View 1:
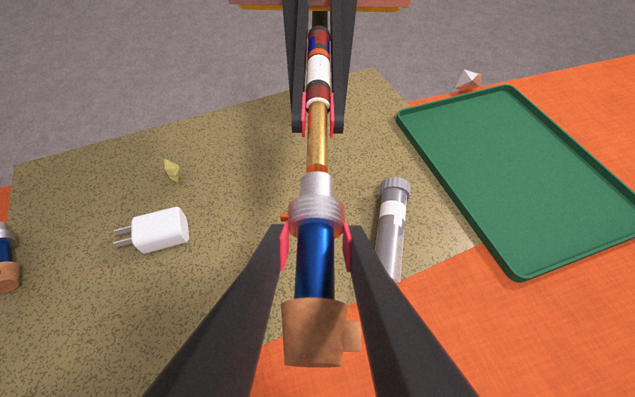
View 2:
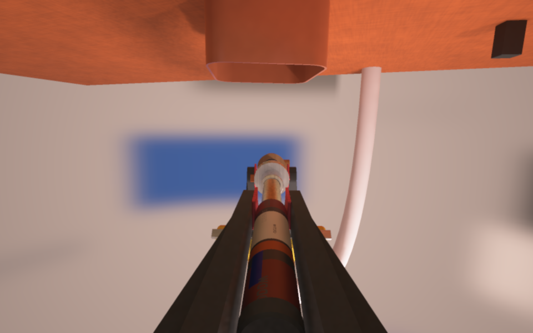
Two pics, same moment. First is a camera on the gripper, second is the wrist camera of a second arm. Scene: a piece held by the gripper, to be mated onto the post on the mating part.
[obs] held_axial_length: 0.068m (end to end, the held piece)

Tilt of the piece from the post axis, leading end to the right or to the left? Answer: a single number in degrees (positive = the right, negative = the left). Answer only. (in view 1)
0
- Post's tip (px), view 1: [316, 170]
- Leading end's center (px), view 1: [317, 180]
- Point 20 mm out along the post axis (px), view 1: [316, 210]
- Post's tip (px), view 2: [271, 186]
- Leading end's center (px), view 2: [271, 186]
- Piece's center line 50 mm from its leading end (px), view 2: [271, 167]
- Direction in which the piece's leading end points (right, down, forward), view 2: [-0.01, 0.21, -0.98]
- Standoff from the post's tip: 6.7 mm
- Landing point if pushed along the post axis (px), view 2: [271, 189]
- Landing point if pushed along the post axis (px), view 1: [317, 168]
